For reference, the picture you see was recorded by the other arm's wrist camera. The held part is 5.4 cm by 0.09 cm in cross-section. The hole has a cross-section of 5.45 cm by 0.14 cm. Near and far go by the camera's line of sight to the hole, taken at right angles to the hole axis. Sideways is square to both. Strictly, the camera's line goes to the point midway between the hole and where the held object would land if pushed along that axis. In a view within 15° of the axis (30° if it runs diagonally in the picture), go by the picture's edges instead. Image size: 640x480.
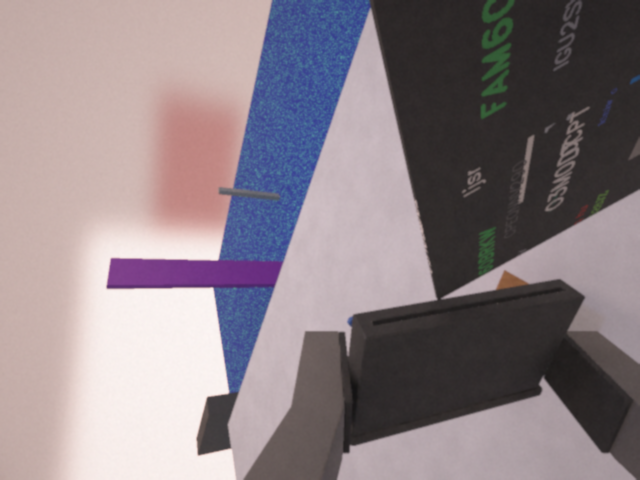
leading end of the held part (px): (536, 244)
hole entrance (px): (475, 304)
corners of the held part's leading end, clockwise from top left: (440, 295), (631, 190), (635, 192), (443, 297)
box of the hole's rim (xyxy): [375, 287, 562, 324]
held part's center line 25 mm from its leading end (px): (554, 176)
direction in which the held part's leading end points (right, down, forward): [0.35, 0.52, 0.78]
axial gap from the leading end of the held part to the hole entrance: 13.9 mm
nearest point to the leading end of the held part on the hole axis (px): (491, 256)
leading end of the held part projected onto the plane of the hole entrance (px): (517, 290)

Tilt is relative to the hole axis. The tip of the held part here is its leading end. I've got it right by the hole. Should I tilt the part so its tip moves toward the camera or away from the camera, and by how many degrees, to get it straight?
Tip toward the camera, 34°

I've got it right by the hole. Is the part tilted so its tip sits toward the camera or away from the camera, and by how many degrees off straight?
Tip away from the camera, 34°

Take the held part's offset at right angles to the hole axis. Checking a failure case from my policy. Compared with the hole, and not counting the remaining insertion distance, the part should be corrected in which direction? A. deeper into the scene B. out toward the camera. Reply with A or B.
B

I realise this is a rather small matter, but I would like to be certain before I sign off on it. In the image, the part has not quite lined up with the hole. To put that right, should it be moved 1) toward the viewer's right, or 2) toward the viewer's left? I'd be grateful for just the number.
2

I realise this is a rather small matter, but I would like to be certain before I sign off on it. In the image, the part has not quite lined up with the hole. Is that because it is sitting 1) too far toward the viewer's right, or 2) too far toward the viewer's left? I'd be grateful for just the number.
1

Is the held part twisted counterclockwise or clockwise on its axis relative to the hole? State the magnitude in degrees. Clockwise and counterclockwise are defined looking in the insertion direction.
2° counterclockwise

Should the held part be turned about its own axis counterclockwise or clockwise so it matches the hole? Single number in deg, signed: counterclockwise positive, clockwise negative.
-2

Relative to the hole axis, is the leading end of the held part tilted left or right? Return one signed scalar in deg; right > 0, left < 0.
5
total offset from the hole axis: 14.7 mm
